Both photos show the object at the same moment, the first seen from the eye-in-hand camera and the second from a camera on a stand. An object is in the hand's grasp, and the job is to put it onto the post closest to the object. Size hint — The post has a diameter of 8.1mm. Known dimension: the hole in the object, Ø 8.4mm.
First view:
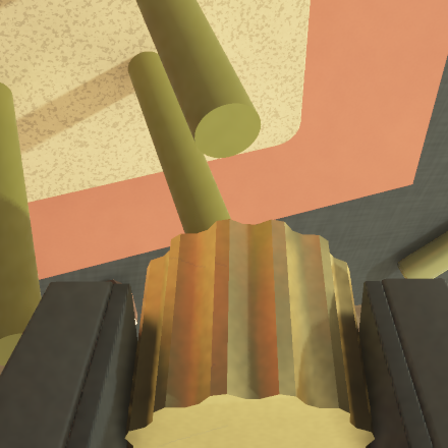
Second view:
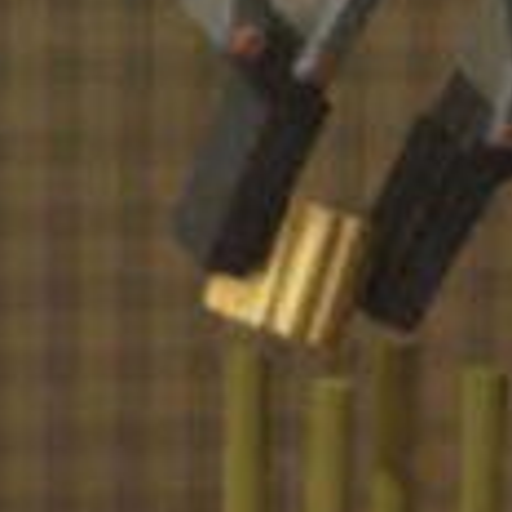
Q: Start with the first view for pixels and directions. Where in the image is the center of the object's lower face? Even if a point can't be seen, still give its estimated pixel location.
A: (247, 288)

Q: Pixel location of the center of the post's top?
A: (232, 290)

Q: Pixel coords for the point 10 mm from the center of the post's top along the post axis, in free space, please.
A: (254, 345)

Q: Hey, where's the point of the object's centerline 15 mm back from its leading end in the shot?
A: (248, 388)

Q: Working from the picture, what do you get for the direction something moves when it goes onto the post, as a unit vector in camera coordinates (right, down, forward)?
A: [-0.32, -0.70, 0.64]

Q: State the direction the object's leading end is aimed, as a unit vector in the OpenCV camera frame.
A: [-0.01, -0.71, 0.70]

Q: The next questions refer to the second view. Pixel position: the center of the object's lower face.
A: (273, 325)

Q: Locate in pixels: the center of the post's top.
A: (249, 351)

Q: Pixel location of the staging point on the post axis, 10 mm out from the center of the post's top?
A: (250, 299)

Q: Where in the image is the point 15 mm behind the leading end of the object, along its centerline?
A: (298, 247)

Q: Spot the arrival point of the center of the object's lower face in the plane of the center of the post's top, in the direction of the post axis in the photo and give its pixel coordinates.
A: (272, 360)

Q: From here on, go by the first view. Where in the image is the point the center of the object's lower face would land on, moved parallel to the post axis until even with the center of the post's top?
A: (233, 251)

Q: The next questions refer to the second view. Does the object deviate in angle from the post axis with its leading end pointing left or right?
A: Left

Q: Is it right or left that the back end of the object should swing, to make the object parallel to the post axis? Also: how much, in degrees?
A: 17° left

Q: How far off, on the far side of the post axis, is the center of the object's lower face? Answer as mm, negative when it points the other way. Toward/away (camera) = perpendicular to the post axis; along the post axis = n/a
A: -8.5

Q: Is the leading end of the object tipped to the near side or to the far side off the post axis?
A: Near side

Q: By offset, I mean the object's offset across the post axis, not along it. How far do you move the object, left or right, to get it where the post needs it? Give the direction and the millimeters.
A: 4.3 mm left

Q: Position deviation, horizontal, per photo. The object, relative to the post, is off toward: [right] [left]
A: Right
